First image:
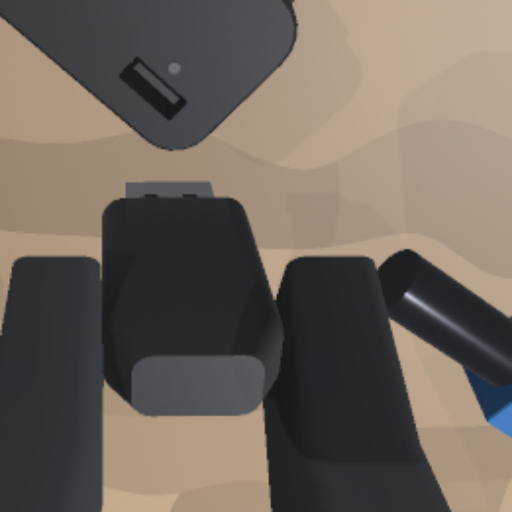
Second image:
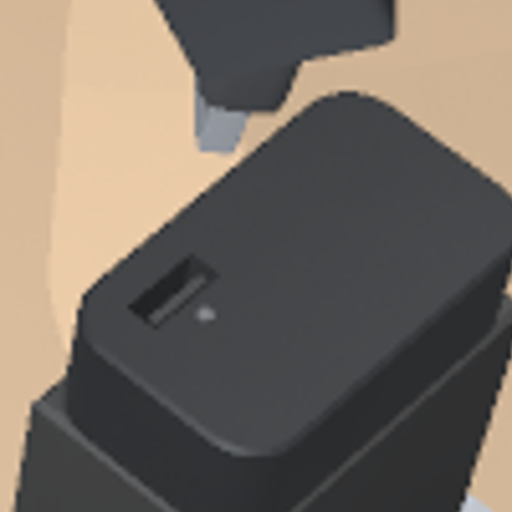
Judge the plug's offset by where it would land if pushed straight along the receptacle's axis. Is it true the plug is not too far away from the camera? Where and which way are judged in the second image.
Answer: Yes
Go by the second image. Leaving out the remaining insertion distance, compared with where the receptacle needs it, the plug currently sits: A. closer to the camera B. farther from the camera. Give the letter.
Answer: A
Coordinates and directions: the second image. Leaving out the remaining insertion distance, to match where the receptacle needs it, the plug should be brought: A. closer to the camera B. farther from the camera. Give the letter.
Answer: B
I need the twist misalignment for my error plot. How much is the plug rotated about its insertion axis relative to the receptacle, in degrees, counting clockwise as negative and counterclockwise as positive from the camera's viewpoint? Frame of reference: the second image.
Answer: 42°
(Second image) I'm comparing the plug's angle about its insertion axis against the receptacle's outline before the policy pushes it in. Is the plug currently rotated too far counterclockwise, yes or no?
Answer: Yes.
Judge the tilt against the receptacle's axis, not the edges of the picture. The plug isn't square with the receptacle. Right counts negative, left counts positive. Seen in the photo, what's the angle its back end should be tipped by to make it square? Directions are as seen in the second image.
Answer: 7°
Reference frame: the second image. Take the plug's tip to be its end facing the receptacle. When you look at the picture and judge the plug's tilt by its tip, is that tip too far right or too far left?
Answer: The tip is too far left.
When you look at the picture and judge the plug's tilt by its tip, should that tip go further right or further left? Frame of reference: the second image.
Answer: The tip should go further right.
